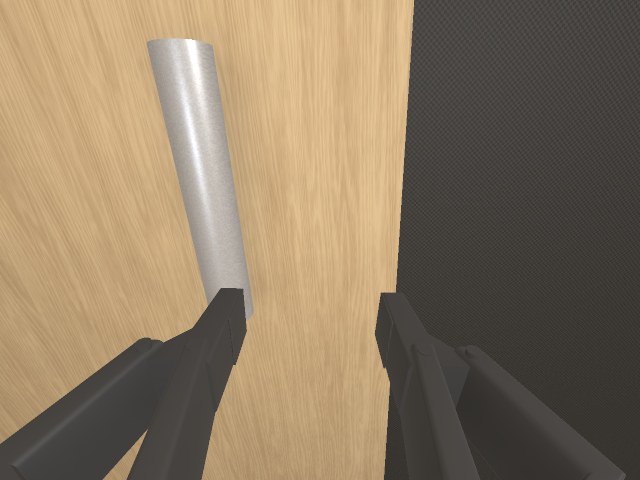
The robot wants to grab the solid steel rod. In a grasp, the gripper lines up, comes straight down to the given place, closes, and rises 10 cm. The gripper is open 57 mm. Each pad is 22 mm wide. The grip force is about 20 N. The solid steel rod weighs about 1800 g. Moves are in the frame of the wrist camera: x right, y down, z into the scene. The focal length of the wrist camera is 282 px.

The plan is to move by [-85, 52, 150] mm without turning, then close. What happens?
The fingers miss it, and close on air.

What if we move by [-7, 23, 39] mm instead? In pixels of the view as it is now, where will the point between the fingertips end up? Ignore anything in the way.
[301, 335]

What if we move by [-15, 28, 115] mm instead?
[297, 310]

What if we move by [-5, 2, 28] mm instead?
[304, 302]

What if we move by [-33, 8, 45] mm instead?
[257, 306]
